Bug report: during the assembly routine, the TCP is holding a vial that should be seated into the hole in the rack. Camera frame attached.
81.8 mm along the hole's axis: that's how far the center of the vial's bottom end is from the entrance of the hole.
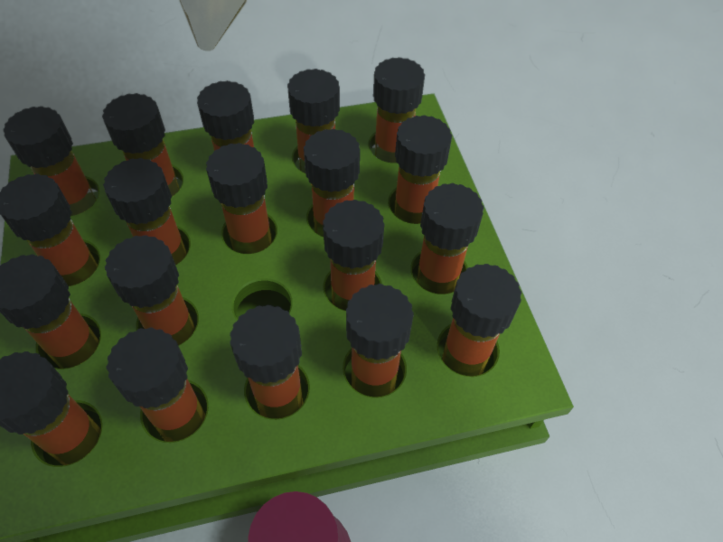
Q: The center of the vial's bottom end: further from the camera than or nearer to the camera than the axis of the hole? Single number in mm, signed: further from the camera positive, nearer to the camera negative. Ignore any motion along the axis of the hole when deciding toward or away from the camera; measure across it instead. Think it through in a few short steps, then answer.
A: Lower end at [205, 45], hole at [262, 303]
Gap along the axis ≈ 81.8 mm
Pushed straight in, it lands at [257, 284]
Its miss has a component of 19.8 px further from the camera
Scale that way ≈ 2.9 px/mm
Offset = 19.8 / 2.9 = 6.8 mm
=> 6.8
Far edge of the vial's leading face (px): [204, 40]
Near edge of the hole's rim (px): [267, 328]
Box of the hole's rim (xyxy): [233, 279, 290, 328]
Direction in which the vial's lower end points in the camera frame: [-0.27, 0.58, 0.76]
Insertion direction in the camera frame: [-0.02, 0.55, 0.83]
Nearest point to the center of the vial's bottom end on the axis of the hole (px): [210, 69]
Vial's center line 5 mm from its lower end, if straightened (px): [200, 21]
